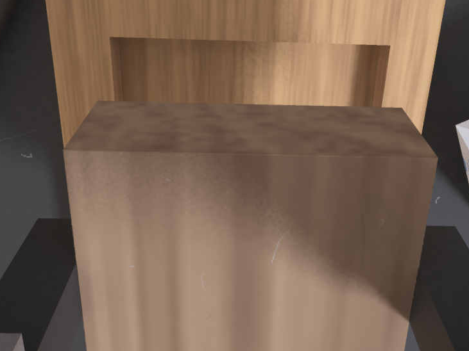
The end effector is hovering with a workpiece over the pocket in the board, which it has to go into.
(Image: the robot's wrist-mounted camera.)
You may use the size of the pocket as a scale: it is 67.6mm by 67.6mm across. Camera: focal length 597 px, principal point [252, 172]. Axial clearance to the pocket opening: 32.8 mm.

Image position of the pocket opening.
[246, 166]
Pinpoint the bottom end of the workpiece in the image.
[246, 234]
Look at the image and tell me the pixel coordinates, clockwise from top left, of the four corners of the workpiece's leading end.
[97, 100], [401, 107], [368, 343], [118, 339]
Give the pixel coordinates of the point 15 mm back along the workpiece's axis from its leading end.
[247, 274]
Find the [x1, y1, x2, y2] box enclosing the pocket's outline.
[109, 36, 390, 271]
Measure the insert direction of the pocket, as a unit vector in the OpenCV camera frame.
[-0.01, -0.46, 0.89]
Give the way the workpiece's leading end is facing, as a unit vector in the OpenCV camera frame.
[-0.01, -0.43, 0.90]
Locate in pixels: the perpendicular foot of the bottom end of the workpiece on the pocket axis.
[246, 234]
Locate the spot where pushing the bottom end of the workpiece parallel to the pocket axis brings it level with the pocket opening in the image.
[246, 166]
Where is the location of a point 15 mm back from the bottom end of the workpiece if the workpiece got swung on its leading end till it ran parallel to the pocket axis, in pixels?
[246, 276]
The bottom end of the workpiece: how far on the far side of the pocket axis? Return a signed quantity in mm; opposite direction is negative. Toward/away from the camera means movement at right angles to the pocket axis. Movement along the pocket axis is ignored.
0.0
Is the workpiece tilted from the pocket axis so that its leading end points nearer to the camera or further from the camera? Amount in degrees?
further, 2°
